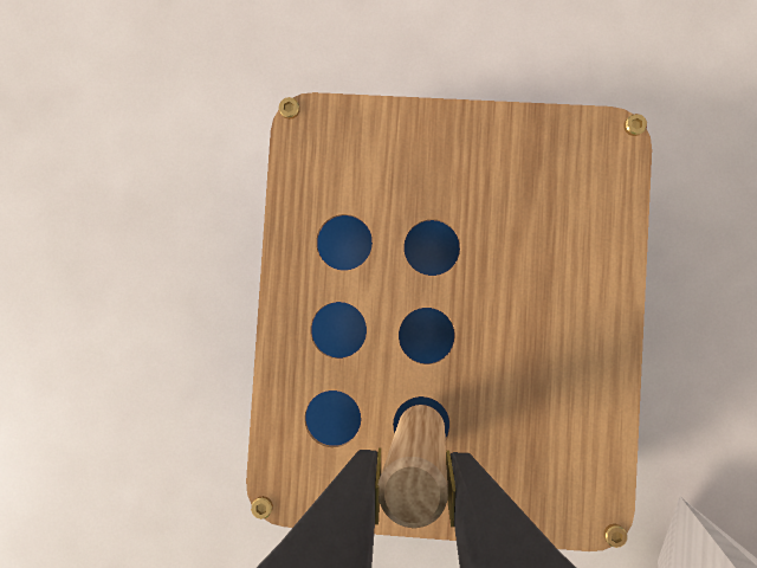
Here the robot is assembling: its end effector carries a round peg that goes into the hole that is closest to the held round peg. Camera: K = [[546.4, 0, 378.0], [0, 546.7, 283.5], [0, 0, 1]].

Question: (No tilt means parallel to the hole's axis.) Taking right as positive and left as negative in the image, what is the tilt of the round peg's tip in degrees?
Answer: 4°

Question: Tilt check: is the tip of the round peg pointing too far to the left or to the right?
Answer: right

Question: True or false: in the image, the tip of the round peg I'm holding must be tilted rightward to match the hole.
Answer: False
